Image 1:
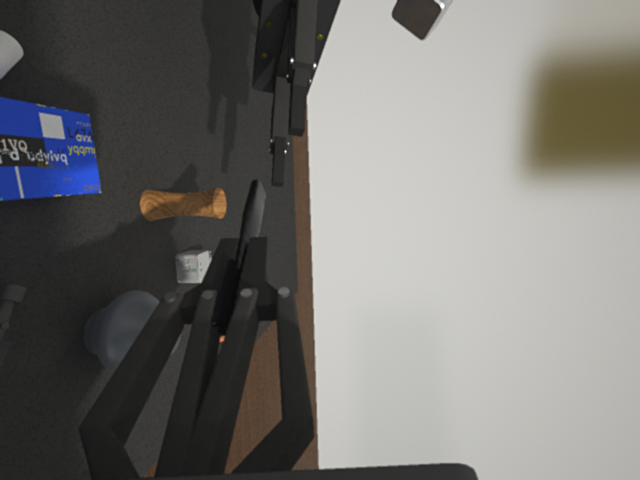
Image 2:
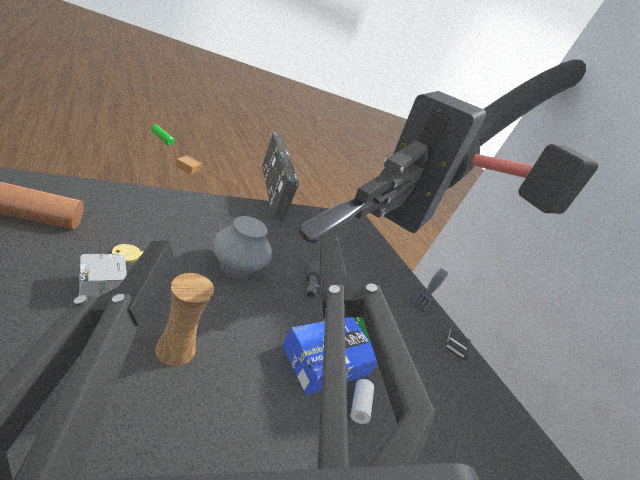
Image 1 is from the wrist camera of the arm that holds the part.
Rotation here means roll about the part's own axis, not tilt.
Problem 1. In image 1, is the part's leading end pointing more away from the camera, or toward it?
away
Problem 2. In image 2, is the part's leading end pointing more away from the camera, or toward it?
toward
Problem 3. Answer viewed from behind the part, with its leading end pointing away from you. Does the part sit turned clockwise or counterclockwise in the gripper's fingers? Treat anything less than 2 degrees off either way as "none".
counterclockwise
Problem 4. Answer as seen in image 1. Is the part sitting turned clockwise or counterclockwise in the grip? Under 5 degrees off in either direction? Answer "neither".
counterclockwise
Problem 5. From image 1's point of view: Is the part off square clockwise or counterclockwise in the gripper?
counterclockwise
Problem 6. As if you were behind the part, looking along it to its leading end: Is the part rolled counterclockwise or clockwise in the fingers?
counterclockwise
